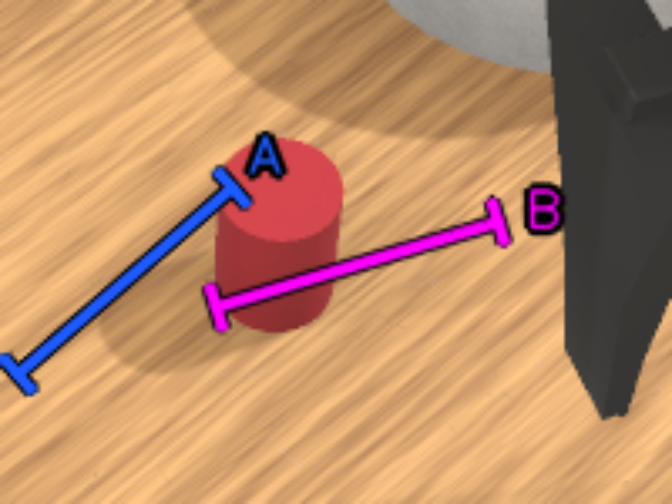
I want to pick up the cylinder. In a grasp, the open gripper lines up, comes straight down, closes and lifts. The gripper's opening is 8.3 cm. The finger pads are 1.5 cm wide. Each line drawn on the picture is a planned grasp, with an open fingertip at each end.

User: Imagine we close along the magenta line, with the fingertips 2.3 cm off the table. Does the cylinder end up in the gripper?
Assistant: No.
